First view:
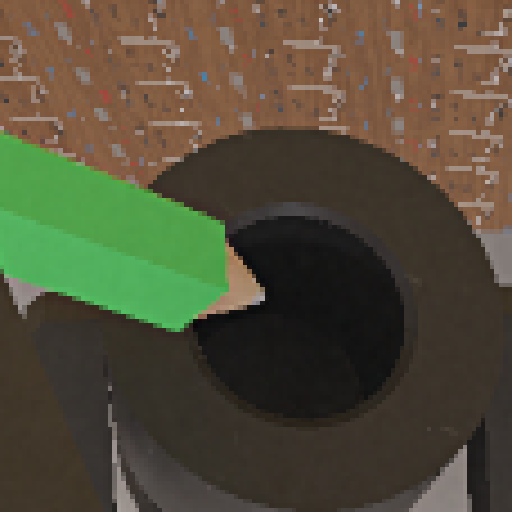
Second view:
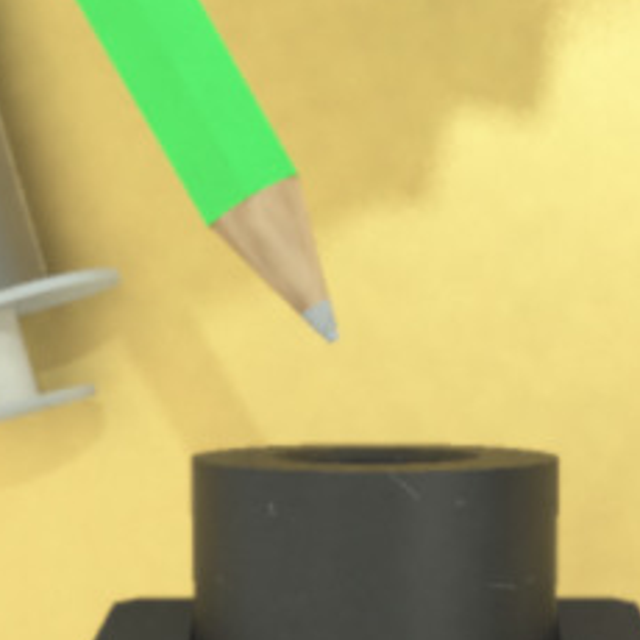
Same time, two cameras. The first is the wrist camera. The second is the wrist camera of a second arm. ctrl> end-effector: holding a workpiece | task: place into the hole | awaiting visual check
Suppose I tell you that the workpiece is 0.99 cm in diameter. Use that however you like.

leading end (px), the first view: [259, 296]
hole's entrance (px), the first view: [297, 313]
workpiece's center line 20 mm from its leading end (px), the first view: [123, 246]
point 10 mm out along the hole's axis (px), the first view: [305, 288]
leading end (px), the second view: [334, 341]
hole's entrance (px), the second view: [375, 455]
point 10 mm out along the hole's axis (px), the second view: [374, 336]
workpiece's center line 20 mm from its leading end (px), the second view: [211, 127]
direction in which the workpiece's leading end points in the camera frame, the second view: [0.50, 0.86, 0.13]
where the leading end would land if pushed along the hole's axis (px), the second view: [334, 456]
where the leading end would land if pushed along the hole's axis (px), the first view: [254, 320]

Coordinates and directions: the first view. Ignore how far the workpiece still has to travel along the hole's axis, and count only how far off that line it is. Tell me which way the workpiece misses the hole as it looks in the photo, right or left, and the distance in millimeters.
Left, 3.4 millimeters

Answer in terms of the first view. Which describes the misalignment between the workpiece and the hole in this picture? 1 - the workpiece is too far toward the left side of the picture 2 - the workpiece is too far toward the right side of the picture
1

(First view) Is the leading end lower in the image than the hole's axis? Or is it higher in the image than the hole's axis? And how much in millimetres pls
0.4 mm lower

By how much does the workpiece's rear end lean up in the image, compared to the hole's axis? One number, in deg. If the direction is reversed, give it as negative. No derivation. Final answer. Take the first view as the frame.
2

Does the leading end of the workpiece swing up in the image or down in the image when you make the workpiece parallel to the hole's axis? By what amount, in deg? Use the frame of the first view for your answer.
2° up

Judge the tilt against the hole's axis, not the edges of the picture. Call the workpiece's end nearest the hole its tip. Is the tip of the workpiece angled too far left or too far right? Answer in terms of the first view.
Too far right
